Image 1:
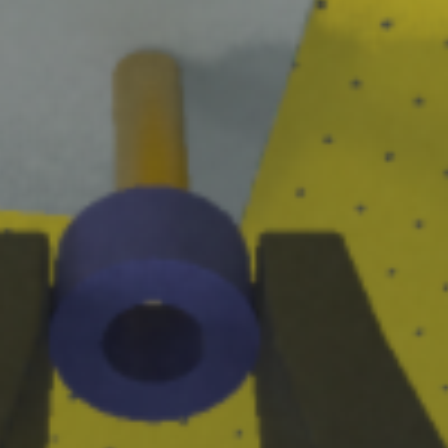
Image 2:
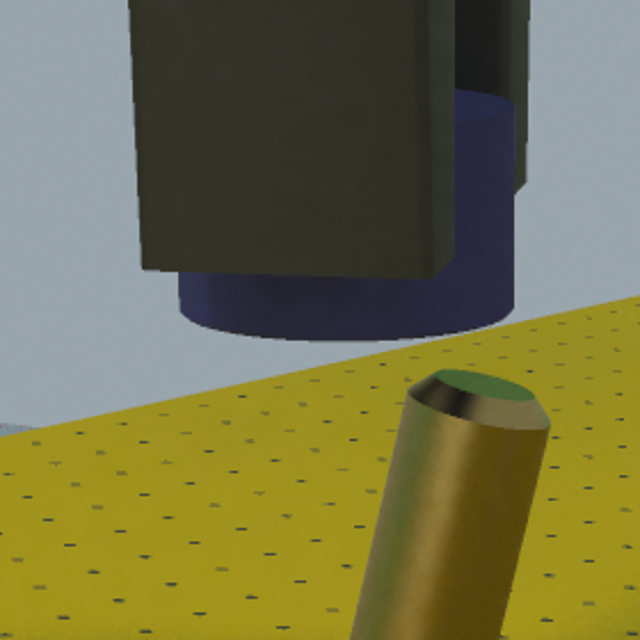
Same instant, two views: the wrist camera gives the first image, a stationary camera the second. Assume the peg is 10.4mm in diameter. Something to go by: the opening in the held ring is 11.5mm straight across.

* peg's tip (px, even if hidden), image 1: (157, 302)
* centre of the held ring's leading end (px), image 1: (152, 266)
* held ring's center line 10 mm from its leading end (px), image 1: (153, 319)
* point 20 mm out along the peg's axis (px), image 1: (163, 437)
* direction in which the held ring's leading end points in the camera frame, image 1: [0.00, -0.54, 0.84]
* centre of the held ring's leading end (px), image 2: (347, 310)
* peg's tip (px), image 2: (484, 384)
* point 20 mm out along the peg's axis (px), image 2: (550, 108)
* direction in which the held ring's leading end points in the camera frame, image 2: [-0.01, 0.97, 0.23]
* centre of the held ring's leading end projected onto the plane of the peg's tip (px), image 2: (338, 349)
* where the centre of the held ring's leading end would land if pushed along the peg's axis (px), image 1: (151, 248)
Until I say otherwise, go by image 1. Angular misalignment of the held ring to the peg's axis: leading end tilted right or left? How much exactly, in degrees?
1 deg right
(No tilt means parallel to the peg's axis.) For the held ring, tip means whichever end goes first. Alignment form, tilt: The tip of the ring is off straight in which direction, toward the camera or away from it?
The tip is off straight by 13° away from the camera.
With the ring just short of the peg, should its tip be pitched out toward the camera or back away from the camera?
Out toward the camera
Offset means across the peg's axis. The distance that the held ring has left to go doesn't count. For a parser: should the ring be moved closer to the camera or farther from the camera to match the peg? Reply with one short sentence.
It should be moved farther from the camera.
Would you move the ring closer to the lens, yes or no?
No
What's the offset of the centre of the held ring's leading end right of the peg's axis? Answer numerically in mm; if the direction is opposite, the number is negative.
-0.4
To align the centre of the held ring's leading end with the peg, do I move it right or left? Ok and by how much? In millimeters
0.4 mm right
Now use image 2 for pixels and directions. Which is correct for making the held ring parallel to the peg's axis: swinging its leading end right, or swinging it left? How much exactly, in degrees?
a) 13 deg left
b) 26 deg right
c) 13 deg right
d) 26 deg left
a
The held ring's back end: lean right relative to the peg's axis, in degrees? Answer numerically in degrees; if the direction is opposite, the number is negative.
-13
